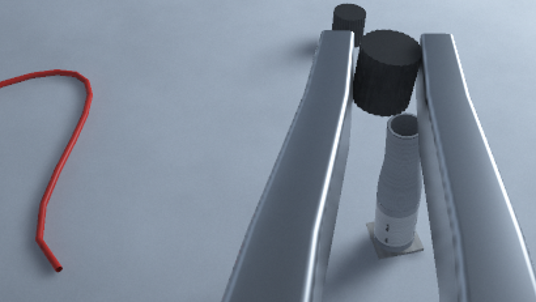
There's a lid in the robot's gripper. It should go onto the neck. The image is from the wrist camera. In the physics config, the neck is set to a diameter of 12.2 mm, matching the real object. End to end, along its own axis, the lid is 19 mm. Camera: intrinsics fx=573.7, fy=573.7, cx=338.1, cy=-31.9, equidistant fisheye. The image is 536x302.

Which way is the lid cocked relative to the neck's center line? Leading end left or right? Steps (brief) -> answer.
Leading end at [380, 97]
10 mm back along its center line: [386, 71]
If it were straight, that would be at [381, 71]
The difference has a component of 4.6 px right
At about 3.39 px/mm, that's 4.6 / 3.39 = 1.4 mm
Its tail end leans asin(1.4 / 10) = 8° that way, so its leading end points left
Final answer: Left
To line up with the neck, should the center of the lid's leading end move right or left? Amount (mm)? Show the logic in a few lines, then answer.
Leading end at [380, 97], neck at [406, 125]
Gap along the axis ≈ 11.4 mm
Pushed straight on, it lands at [378, 123]
Its miss has a component of 27.3 px left
Scale that way ≈ 3.15 px/mm
Offset = 27.3 / 3.15 = 8.7 mm
Final answer: Right, 8.7 mm
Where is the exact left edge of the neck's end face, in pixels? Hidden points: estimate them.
[386, 123]
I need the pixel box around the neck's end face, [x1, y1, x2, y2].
[387, 112, 425, 138]
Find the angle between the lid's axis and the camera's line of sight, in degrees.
52°
